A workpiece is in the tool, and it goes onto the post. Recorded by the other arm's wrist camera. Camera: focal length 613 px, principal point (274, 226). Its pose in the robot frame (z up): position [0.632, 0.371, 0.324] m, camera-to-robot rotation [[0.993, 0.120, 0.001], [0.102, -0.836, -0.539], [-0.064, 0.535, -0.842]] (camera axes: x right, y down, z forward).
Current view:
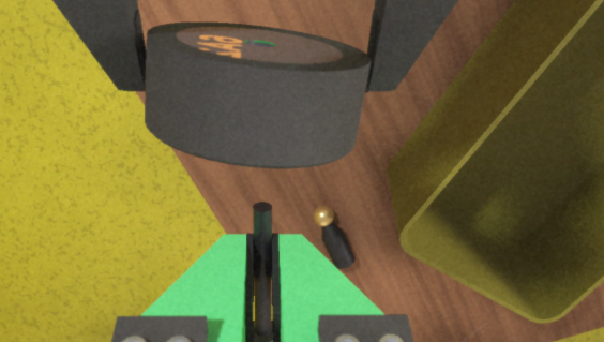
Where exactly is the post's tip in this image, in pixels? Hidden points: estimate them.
(262, 206)
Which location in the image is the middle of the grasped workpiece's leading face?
(251, 130)
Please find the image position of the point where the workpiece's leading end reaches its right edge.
(353, 141)
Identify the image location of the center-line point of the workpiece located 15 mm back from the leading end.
(258, 62)
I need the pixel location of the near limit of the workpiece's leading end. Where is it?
(252, 168)
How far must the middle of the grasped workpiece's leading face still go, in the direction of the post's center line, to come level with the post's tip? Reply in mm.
20.8 mm
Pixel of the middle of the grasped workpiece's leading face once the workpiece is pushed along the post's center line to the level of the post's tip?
(252, 208)
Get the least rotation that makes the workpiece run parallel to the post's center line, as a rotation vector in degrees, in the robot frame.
[9, 1, 6]
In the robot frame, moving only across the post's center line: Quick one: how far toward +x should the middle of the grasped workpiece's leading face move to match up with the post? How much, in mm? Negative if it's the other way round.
+2.4
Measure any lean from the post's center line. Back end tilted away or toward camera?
away
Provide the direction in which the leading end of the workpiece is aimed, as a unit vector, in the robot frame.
[-0.01, -0.99, 0.11]
